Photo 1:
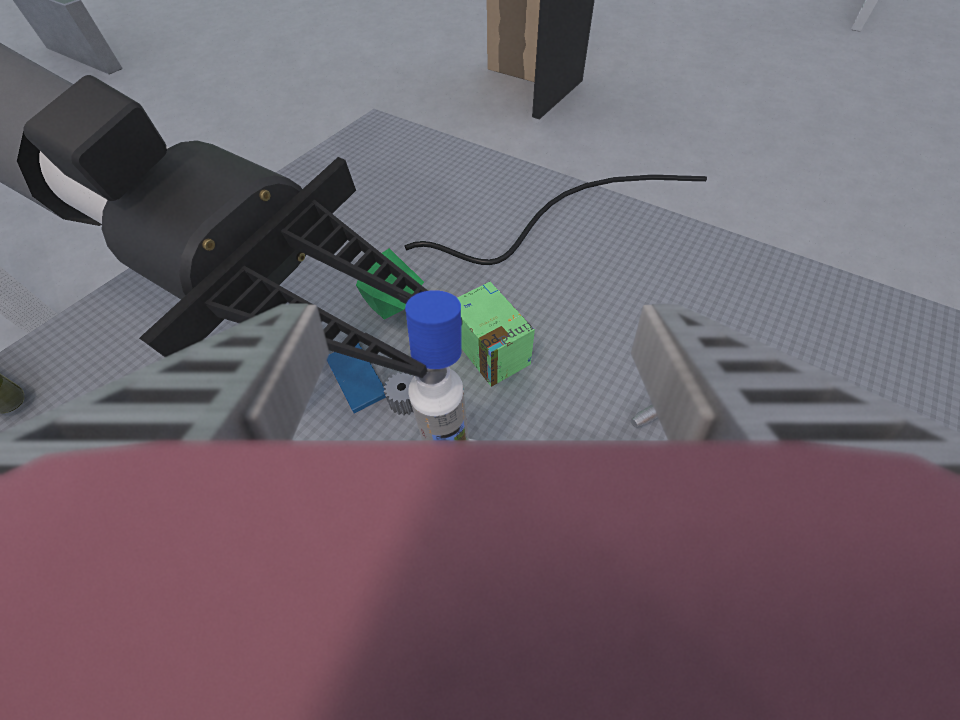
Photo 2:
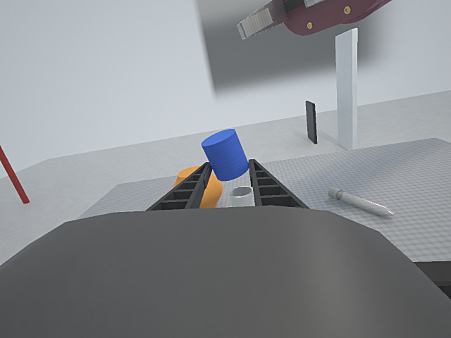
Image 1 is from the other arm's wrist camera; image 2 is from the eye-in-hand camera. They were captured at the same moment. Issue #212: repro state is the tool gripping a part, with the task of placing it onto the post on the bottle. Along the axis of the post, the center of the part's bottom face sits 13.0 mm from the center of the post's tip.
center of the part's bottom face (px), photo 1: [436, 352]
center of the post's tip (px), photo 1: [432, 372]
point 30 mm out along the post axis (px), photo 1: [423, 329]
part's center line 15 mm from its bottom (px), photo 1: [434, 324]
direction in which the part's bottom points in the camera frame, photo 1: [-0.02, 0.73, 0.68]
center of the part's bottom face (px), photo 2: [233, 171]
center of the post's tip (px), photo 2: [241, 191]
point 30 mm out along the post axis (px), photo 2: [233, 145]
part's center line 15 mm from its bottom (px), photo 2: [223, 150]
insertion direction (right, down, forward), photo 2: [0.18, 0.92, 0.34]
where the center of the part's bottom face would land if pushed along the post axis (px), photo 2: [236, 190]
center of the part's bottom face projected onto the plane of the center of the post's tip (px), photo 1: [439, 369]

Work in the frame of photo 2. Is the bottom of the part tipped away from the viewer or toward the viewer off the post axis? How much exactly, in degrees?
away, 3°

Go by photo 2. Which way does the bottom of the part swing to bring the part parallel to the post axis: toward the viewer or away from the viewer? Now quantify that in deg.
toward, 3°

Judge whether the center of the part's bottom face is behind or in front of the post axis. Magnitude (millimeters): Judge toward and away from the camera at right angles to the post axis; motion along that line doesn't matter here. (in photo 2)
behind, 2.0 mm

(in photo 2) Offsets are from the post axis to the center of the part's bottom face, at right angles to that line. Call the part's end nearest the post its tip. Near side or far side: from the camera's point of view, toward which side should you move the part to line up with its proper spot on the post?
Near side

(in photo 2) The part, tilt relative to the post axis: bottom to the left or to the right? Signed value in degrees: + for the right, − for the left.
12

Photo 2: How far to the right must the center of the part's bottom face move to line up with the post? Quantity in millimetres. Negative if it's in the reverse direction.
2.8

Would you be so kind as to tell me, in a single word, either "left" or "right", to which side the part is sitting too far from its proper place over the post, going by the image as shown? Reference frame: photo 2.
left
